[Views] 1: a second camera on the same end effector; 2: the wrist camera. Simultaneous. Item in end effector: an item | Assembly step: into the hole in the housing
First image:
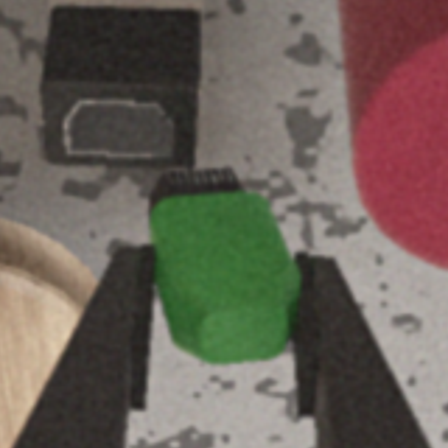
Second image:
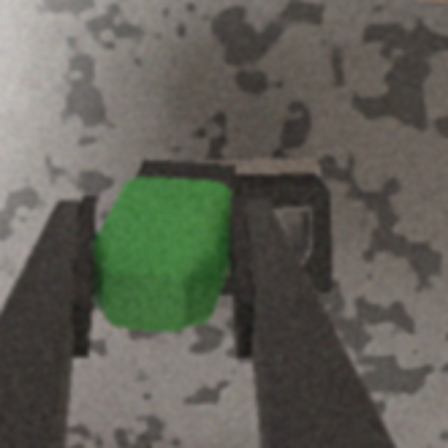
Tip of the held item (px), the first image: (196, 196)
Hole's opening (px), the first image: (119, 129)
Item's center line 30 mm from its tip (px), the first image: (239, 319)
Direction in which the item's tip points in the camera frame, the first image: [-0.19, -0.55, 0.82]
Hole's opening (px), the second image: (262, 242)
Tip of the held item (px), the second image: (190, 188)
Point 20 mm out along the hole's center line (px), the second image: (273, 270)
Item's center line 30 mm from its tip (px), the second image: (149, 289)
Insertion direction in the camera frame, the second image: [0.00, -0.16, 0.99]
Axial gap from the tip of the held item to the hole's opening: 4 mm
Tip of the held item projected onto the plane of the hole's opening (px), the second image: (189, 185)
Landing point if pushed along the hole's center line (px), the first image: (197, 176)
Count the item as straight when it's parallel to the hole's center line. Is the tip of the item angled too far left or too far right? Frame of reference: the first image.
Too far left
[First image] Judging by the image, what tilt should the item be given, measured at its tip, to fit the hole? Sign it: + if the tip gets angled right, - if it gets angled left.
10.9°
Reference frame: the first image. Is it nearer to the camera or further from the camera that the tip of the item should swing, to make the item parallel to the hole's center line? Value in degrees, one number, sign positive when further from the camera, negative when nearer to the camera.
-17.8
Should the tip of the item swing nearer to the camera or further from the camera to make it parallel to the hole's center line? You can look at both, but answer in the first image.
Nearer
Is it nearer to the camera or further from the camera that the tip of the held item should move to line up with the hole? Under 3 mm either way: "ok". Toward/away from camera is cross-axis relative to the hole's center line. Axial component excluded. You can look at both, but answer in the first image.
Nearer
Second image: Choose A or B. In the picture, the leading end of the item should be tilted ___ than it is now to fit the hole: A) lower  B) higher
A
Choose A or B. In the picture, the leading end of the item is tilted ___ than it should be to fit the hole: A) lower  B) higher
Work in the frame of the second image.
B
